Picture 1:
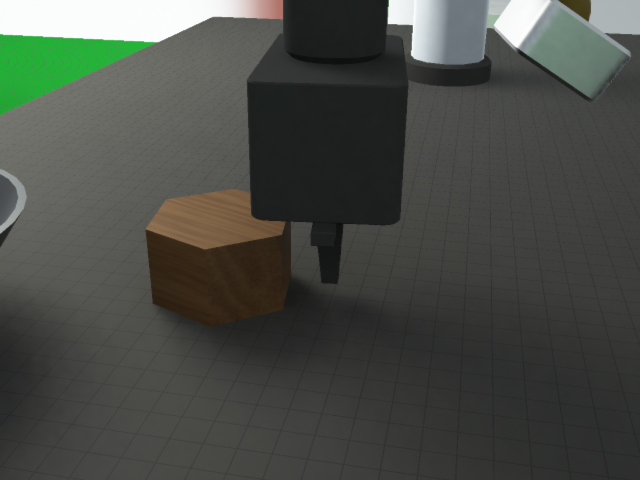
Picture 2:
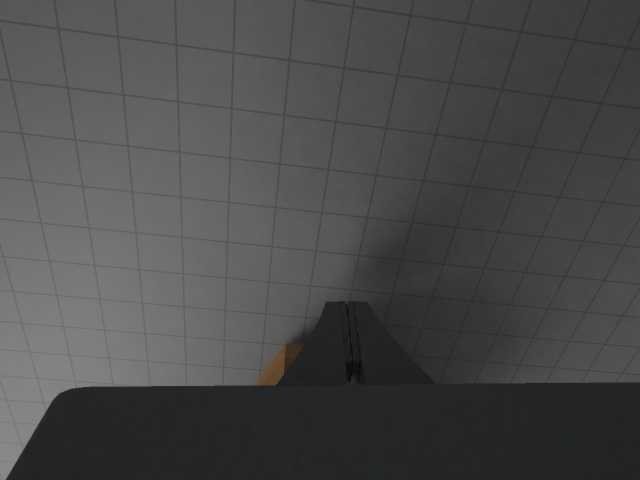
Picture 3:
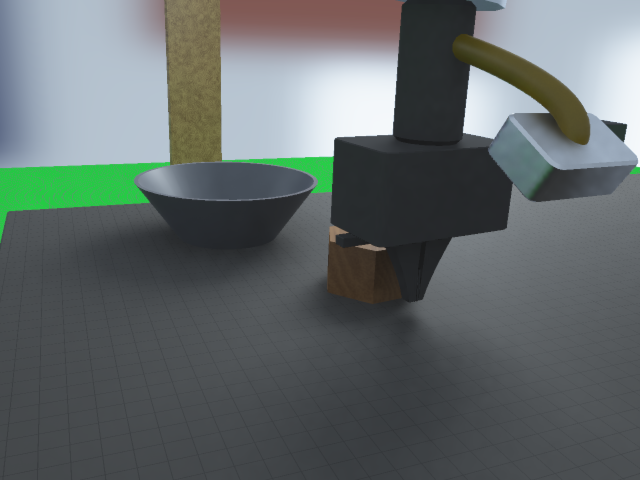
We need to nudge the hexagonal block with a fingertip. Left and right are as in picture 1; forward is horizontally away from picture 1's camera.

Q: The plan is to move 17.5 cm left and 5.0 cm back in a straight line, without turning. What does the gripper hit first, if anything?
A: The hexagonal block
